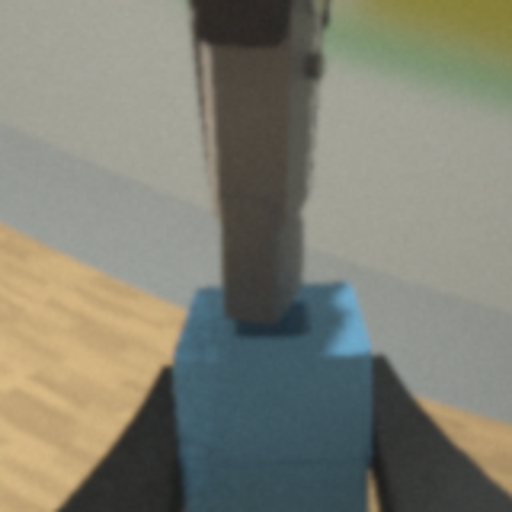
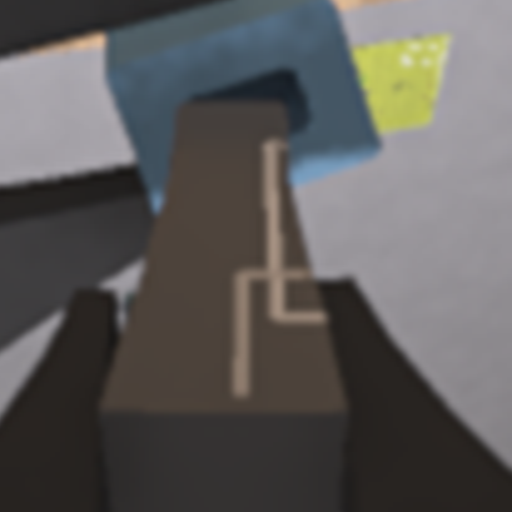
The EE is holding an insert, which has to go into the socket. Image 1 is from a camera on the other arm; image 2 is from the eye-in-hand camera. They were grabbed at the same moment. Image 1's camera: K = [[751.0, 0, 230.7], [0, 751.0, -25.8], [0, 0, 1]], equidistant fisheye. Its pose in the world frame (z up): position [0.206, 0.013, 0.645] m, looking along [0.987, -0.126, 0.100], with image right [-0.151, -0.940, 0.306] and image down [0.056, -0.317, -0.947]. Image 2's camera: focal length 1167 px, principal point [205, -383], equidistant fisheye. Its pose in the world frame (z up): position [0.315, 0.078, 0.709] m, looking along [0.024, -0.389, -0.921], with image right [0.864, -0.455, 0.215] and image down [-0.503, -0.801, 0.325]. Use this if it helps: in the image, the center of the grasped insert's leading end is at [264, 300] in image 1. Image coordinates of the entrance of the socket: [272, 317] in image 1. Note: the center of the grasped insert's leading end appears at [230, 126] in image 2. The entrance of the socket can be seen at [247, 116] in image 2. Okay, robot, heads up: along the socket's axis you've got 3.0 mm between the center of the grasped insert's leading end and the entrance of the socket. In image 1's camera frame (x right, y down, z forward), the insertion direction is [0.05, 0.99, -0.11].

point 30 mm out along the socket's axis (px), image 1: [262, 81]
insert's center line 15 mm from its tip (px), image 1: [263, 186]
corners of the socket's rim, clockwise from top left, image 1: [240, 300], [305, 298], [309, 335], [234, 337]
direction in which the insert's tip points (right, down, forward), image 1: [0.02, 1.00, 0.04]
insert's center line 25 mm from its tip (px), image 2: [228, 254]
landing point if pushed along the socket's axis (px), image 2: [227, 115]
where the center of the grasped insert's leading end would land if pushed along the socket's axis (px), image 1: [265, 322]
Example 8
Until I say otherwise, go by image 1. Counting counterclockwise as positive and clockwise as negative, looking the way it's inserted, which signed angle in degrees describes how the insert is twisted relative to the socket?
-17°
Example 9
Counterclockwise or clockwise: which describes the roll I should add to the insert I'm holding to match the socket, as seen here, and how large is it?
Counterclockwise, 17°.
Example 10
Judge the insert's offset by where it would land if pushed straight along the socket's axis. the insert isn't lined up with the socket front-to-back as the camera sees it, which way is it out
forward, toward the camera
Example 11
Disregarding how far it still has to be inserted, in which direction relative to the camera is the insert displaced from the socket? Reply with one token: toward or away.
toward
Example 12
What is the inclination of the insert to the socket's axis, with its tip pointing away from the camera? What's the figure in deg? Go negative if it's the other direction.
8
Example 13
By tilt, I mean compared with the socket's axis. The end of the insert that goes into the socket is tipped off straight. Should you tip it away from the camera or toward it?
toward
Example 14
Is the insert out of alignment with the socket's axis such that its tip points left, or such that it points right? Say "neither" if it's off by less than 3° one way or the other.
neither
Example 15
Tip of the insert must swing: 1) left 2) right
2
